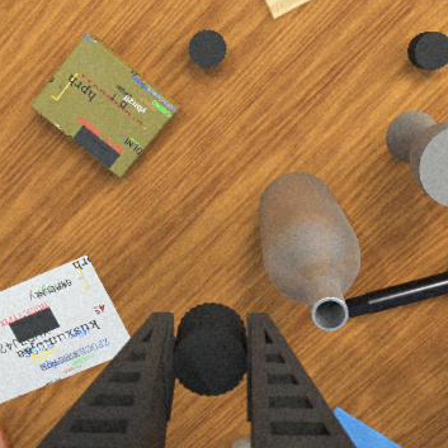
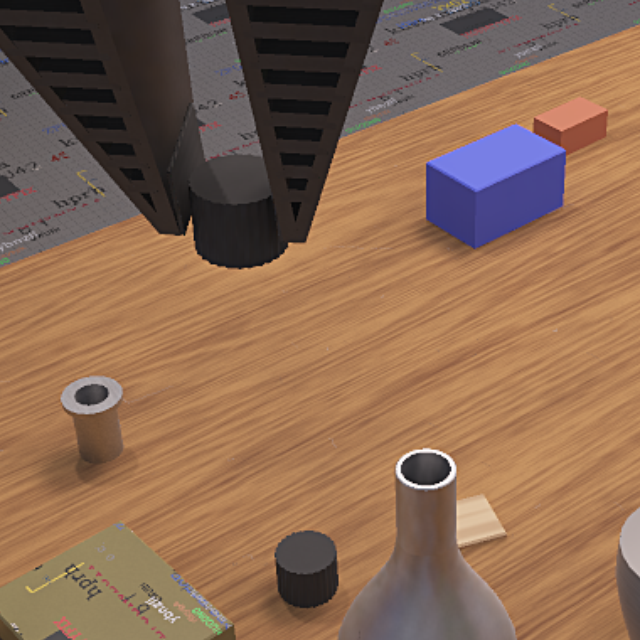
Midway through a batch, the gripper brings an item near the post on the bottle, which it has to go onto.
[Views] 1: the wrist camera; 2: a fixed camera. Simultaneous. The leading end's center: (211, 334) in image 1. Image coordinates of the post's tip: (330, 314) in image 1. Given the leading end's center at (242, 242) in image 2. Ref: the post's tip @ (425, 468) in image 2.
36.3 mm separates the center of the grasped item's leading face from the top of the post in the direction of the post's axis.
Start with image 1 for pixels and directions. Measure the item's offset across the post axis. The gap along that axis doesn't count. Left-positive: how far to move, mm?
-30.6 mm
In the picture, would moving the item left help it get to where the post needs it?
No
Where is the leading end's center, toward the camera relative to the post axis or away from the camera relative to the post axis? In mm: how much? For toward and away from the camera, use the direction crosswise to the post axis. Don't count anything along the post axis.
Toward, 16.7 mm
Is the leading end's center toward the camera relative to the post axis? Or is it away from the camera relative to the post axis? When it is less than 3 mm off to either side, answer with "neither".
Toward
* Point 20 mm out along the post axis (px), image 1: (340, 349)
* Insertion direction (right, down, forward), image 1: [0.02, -0.23, 0.97]
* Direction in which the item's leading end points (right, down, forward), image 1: [0.00, -0.24, 0.97]
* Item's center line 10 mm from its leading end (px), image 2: (238, 191)
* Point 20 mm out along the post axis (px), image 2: (425, 378)
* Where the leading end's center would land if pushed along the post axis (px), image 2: (257, 409)
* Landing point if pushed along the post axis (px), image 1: (217, 273)
